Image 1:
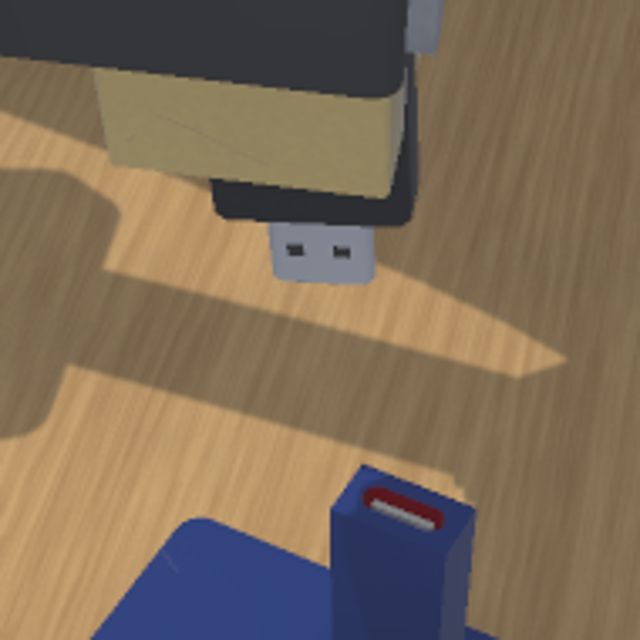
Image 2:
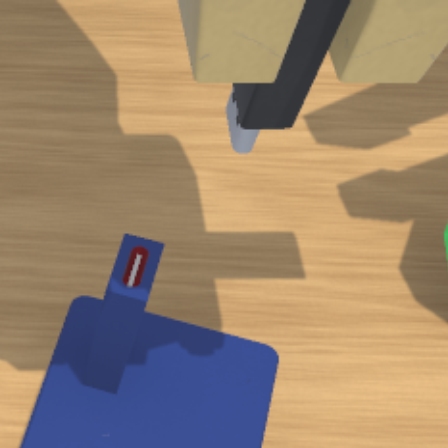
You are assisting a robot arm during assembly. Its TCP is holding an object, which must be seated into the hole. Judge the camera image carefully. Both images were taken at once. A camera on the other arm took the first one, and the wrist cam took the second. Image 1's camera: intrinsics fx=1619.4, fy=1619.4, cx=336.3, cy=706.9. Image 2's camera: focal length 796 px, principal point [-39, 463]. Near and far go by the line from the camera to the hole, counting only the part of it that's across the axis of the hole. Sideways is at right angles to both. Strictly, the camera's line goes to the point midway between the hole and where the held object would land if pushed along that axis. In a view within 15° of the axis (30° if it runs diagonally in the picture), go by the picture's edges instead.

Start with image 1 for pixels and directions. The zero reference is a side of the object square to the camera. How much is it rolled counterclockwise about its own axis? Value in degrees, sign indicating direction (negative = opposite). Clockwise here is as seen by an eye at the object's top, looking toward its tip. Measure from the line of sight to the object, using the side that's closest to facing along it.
-13
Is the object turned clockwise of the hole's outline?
No.
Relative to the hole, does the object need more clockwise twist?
Yes.
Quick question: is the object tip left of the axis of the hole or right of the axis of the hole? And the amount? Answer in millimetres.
Left, 7 mm
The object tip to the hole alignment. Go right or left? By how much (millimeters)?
Right, 7 mm
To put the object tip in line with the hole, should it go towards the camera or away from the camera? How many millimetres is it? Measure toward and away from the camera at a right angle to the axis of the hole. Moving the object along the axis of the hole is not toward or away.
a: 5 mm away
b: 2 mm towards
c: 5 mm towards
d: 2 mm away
a
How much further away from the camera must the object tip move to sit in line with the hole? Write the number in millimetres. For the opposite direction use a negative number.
5
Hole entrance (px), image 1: [403, 508]
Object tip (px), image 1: [324, 275]
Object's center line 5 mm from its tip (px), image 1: [319, 223]
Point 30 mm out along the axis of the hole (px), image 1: [413, 268]
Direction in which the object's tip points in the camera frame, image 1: [0.07, 0.59, 0.80]
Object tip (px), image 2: [238, 129]
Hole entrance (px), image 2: [135, 266]
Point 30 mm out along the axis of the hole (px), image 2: [180, 113]
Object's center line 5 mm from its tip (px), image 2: [250, 96]
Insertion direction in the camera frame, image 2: [0.00, 0.44, 0.90]
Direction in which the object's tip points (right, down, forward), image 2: [0.02, 0.38, 0.92]
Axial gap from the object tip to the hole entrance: 33 mm
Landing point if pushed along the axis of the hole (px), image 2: [173, 298]
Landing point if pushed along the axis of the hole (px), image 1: [328, 543]
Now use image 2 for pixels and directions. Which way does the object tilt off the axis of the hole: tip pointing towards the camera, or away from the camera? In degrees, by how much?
Away, 4°
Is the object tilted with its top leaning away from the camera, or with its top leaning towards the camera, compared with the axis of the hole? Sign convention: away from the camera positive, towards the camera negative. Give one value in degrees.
-4
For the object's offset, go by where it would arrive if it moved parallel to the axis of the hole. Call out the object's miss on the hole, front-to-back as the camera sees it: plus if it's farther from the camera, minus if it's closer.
-4 mm
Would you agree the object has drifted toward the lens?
Yes
